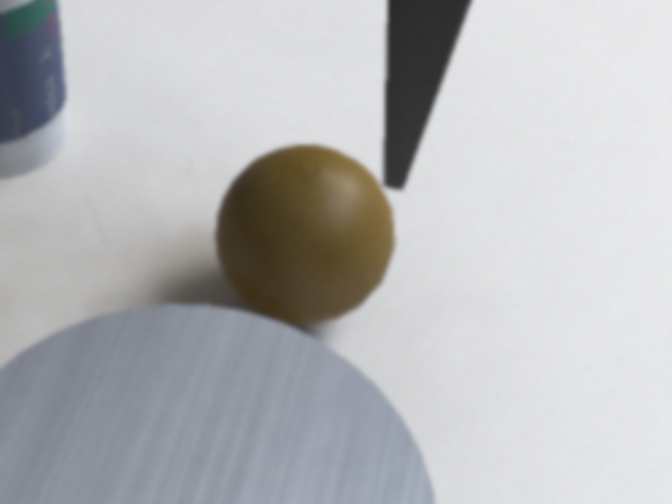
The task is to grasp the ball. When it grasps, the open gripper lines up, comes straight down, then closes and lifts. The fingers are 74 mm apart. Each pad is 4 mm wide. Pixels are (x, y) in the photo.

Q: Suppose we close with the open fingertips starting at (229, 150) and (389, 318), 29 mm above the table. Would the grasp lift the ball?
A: Yes
